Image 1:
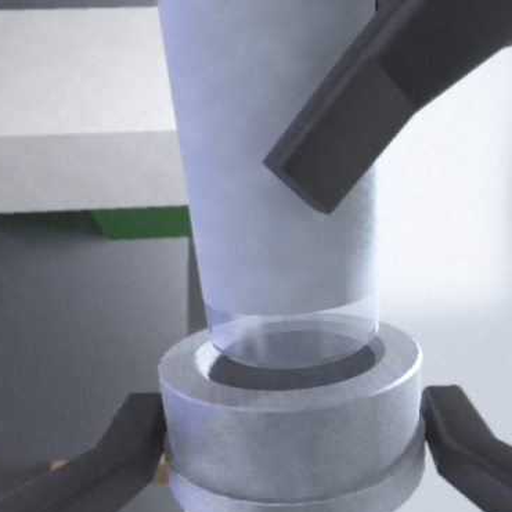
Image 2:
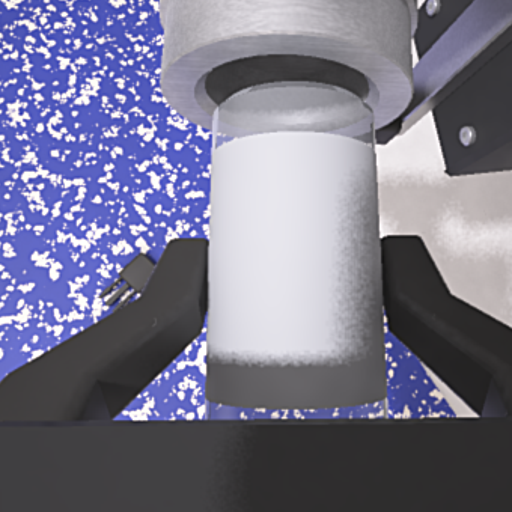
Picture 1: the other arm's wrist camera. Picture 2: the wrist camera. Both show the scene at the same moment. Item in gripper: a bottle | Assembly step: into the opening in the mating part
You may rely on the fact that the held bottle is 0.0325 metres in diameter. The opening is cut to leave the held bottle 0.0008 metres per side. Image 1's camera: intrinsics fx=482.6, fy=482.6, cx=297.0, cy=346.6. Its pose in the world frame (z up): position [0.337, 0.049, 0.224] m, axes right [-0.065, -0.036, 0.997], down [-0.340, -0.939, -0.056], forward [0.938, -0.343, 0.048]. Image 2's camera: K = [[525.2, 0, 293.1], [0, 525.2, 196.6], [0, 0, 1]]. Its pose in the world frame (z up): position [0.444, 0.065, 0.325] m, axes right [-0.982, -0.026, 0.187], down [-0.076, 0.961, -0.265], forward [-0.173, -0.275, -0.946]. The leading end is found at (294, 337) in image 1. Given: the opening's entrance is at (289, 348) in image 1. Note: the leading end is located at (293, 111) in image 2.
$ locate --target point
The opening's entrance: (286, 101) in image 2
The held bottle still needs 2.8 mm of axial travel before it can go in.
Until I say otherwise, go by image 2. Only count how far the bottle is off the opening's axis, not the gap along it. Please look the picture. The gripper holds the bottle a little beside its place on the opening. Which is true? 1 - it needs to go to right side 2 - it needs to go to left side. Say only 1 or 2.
2
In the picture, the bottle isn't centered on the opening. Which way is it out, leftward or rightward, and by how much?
Rightward, 1 mm
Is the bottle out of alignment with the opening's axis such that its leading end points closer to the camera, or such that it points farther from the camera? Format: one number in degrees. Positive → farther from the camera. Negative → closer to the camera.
-1.5
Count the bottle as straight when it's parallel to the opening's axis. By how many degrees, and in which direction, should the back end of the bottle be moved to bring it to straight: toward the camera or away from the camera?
1.5°, toward the camera
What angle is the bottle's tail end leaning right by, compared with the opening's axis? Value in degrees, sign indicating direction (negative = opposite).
1.7
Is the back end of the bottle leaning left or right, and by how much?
Right, 1.7°
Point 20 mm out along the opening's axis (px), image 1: (282, 248)
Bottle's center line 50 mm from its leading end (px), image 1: (269, 40)
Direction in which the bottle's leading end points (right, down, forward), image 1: [0.08, 0.92, 0.39]
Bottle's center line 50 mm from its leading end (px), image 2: (295, 367)
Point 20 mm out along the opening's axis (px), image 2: (284, 194)
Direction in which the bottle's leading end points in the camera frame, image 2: [-0.01, -0.97, 0.23]
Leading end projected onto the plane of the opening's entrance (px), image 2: (293, 99)
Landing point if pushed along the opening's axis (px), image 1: (295, 350)
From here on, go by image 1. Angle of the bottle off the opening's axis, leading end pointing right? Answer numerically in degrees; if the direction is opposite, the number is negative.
1.1
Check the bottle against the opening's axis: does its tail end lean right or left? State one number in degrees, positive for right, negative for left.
-1.1
